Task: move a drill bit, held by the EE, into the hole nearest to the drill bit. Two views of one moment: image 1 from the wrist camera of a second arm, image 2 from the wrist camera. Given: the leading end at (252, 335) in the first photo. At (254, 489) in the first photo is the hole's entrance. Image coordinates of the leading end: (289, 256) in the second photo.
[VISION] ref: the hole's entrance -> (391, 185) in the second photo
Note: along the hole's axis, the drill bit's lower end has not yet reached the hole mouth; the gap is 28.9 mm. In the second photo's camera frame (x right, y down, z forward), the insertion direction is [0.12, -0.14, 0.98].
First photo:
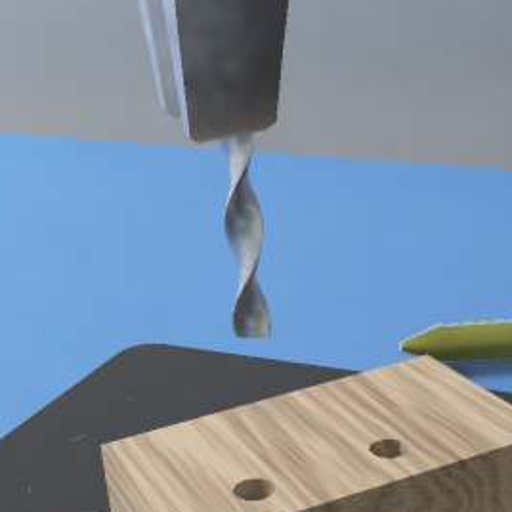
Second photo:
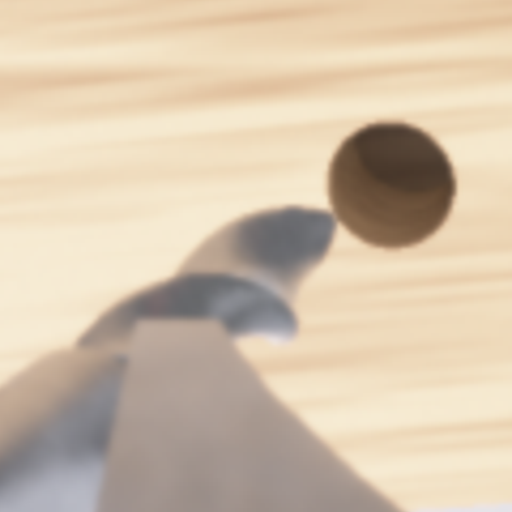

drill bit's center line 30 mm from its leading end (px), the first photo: (238, 156)
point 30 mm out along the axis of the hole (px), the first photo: (242, 338)
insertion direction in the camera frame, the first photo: [0.11, 0.88, 0.46]
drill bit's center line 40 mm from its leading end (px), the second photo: (40, 458)
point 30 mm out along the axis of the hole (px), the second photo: (336, 313)
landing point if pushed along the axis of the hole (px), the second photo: (348, 141)
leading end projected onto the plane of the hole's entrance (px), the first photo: (263, 479)
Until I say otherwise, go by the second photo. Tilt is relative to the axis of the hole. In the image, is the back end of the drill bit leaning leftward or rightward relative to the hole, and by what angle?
Leftward, 7°
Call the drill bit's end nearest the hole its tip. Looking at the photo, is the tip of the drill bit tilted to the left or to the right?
To the right.
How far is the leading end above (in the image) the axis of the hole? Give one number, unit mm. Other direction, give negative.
3
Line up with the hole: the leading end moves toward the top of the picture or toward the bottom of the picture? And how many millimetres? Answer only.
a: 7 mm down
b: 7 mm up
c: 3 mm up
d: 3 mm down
d
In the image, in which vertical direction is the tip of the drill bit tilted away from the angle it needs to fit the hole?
Down
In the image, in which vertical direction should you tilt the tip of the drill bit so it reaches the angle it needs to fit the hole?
Up
